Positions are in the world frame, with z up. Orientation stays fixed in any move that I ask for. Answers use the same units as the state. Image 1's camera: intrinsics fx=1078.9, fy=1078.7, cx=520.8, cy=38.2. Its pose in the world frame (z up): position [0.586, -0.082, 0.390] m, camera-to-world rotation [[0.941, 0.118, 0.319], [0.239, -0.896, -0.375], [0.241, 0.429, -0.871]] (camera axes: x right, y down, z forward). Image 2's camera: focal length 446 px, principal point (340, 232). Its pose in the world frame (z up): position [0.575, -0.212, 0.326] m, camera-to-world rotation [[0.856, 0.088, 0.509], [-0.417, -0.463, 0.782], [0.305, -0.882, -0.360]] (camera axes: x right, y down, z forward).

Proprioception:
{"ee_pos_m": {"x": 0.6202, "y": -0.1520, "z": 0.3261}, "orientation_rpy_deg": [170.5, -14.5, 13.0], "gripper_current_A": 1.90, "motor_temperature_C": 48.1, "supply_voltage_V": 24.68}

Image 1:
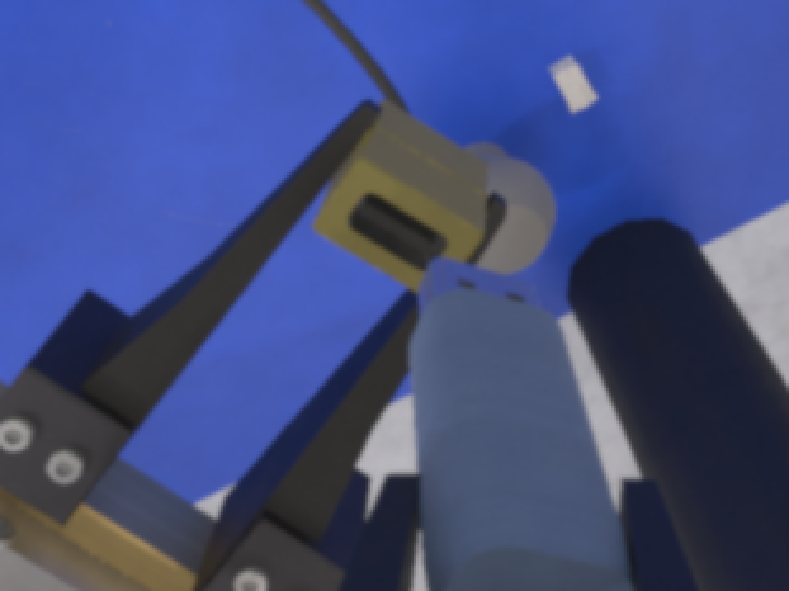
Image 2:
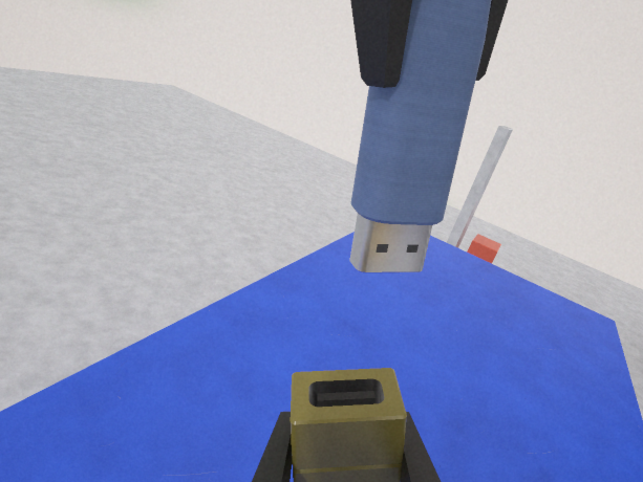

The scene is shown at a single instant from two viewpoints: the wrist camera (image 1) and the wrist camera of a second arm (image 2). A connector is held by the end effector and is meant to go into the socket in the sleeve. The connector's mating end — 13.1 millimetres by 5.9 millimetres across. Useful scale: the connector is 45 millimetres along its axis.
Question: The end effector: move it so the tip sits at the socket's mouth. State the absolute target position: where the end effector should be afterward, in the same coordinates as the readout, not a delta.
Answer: {"x": 0.6157, "y": -0.1600, "z": 0.3040}
